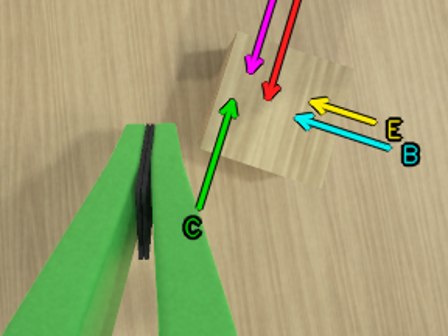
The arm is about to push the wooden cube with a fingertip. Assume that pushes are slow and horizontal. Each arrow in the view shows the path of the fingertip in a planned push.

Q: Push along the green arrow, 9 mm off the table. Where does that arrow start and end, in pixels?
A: From [199, 207] to [232, 102]

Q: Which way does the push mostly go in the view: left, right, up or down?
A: up

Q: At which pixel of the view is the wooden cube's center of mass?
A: [267, 109]

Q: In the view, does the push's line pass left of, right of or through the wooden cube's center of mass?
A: Left of it

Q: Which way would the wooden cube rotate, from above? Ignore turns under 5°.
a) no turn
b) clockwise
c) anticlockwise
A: b
